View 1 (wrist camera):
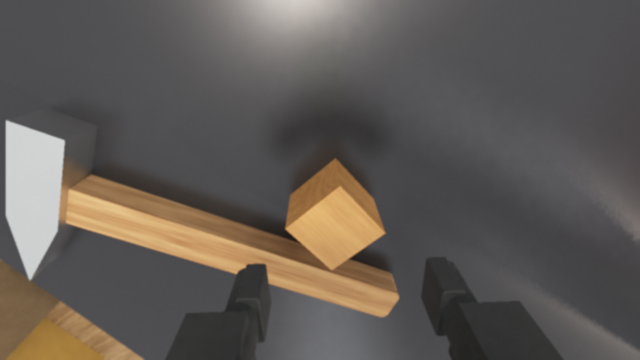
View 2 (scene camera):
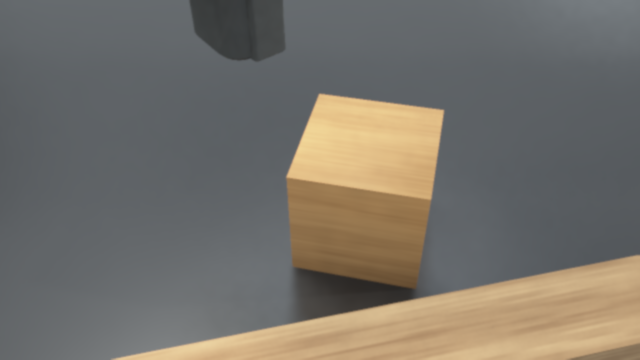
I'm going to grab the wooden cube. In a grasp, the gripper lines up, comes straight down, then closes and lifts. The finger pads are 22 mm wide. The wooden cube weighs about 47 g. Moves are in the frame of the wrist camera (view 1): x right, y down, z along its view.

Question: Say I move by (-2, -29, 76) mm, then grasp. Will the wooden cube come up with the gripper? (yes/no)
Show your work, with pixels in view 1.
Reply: Open fingertips: (284, 205) and (384, 202)
Their height above the table: 10 mm
Way in: clear.
The fingers overlap it by 32 mm from their tips.
Width at the pads: 59 mm
Once gripped, the pads press on it head-on.
Weight: about 47 g
Center of mass: (333, 212), 1 mm horizontally from the middle of where it's gripped
The pads can hold that.
Answer: yes

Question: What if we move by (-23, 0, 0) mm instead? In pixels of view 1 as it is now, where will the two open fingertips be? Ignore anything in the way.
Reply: (217, 284) and (371, 278)

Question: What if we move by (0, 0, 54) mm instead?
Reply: (282, 255) and (394, 251)

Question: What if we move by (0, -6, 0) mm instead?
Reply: (269, 269) and (423, 264)

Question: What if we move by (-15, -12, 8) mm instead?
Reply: (240, 253) and (387, 248)
